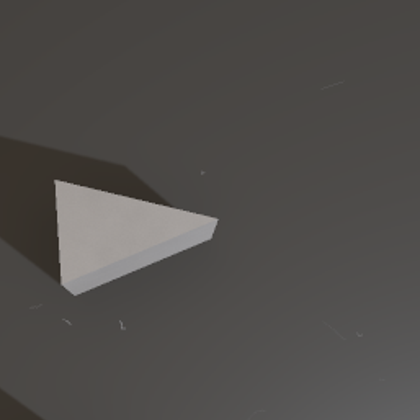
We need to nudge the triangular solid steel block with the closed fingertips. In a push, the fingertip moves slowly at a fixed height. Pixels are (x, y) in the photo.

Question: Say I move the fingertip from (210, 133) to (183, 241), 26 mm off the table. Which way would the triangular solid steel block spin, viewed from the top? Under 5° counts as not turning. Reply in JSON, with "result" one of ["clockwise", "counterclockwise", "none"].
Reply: {"result": "clockwise"}
